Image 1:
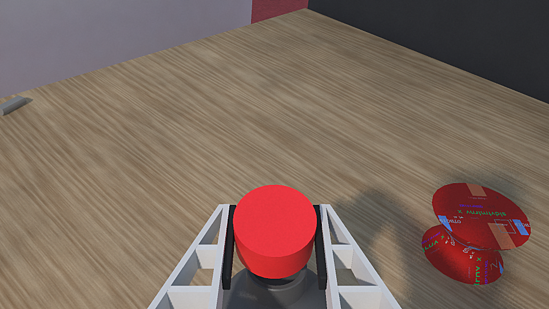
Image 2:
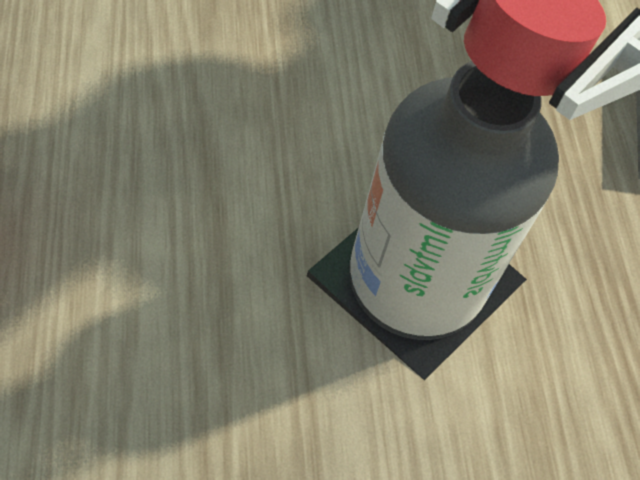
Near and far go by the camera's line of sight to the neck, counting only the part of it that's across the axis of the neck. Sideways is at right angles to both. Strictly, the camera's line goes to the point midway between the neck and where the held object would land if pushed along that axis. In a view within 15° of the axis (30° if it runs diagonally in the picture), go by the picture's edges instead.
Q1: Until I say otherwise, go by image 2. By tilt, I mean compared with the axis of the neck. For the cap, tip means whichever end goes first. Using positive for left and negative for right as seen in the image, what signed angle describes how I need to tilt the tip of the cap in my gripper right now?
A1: -4°
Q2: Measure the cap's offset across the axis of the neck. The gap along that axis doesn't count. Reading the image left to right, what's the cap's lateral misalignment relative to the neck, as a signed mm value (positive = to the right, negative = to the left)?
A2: +1.4 mm
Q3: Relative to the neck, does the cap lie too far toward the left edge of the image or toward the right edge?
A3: It lies too far toward the right edge.
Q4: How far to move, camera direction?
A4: 1.3 mm toward the camera.
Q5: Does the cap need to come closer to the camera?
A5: Yes.
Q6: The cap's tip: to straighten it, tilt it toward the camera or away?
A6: Away, by 14°.
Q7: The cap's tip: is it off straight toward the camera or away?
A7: Toward, by 14°.
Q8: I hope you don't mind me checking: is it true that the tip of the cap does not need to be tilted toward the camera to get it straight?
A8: Yes
